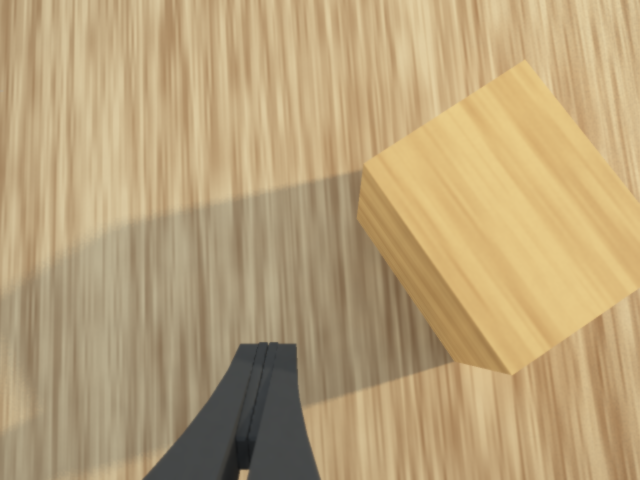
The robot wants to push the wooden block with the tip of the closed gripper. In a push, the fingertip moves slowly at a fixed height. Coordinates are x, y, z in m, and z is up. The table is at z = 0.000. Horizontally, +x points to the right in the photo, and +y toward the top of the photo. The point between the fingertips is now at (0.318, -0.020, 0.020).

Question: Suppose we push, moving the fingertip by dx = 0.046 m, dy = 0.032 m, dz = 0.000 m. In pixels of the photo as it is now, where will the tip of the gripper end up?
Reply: (465, 217)

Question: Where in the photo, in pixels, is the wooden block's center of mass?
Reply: (484, 234)

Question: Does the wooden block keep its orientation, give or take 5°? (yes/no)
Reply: no

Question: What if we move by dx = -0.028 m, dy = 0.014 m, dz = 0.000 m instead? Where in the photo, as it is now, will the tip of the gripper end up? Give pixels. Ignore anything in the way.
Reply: (150, 292)

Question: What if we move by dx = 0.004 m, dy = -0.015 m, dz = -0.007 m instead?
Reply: (289, 416)
